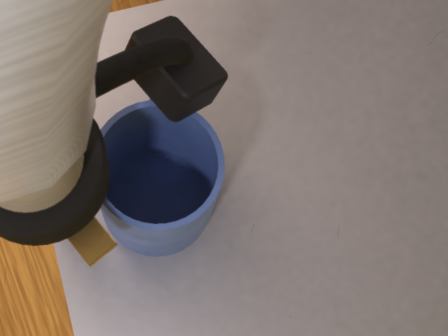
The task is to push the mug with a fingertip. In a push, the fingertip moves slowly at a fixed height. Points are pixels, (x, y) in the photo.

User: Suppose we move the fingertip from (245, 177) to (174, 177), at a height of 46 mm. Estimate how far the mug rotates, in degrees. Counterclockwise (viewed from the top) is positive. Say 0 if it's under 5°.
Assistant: 0
